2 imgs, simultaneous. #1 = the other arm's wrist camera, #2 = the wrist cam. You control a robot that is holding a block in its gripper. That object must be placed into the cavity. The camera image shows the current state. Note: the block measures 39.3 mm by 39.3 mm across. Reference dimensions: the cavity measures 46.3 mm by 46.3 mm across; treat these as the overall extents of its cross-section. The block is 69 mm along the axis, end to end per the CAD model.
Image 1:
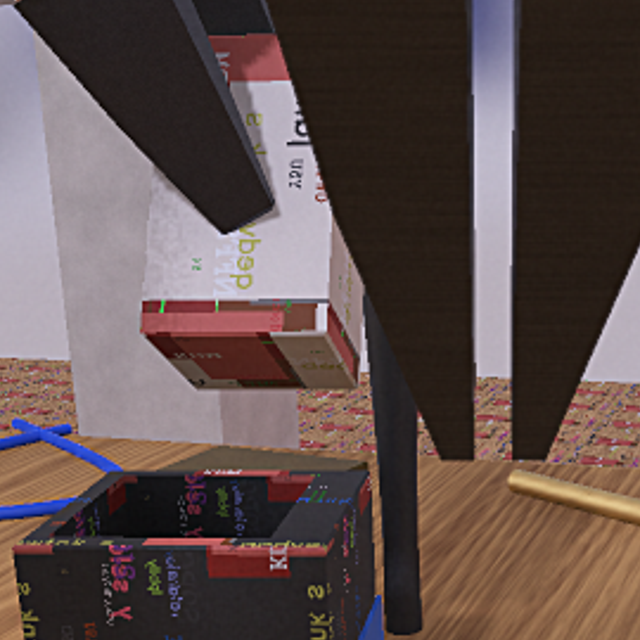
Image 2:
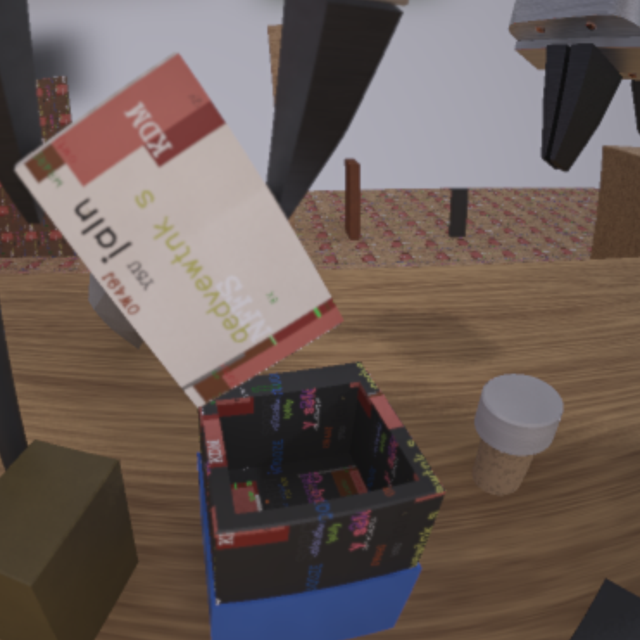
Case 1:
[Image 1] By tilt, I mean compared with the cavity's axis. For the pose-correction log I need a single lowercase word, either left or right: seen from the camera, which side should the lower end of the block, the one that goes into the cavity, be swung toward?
right
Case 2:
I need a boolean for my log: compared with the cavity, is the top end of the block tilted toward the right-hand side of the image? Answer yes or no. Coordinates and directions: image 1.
yes
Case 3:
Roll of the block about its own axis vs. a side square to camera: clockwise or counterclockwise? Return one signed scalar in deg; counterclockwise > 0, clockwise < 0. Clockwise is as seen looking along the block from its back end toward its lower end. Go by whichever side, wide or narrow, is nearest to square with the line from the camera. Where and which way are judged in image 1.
-15
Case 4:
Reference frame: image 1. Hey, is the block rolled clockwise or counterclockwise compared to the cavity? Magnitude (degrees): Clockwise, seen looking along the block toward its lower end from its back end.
0°
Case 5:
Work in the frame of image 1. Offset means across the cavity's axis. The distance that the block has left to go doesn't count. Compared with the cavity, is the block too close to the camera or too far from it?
Too far
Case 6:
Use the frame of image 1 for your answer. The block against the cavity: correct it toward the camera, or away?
toward the camera
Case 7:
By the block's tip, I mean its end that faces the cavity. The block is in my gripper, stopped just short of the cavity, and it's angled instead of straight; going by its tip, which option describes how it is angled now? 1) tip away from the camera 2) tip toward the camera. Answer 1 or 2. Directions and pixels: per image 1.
2
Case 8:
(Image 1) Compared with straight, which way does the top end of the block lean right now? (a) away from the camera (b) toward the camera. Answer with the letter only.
a
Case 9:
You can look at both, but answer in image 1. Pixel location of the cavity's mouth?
(190, 504)
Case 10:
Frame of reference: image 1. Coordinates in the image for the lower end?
(256, 364)
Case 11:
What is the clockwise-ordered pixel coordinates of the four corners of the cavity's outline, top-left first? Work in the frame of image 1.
(47, 536), (123, 475), (315, 475), (270, 538)
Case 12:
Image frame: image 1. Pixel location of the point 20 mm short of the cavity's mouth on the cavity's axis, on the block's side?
(182, 415)
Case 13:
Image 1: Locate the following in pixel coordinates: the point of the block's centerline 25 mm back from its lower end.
(262, 258)
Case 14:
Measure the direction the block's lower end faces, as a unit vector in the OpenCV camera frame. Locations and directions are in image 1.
[-0.03, 0.98, -0.20]
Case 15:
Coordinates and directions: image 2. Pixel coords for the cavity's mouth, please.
(309, 439)
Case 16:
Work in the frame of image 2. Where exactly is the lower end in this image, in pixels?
(256, 329)
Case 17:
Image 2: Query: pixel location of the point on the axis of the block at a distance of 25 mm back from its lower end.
(206, 254)
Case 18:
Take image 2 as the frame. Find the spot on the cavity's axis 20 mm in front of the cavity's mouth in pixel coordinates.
(314, 378)
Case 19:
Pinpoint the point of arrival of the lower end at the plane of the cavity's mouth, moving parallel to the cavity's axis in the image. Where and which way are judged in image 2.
(256, 415)
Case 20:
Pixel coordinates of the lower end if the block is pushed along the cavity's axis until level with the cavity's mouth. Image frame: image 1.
(264, 488)
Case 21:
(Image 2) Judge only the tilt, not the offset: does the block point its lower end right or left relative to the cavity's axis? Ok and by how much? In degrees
28° right
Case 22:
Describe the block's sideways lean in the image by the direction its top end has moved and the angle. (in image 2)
Left, 28°
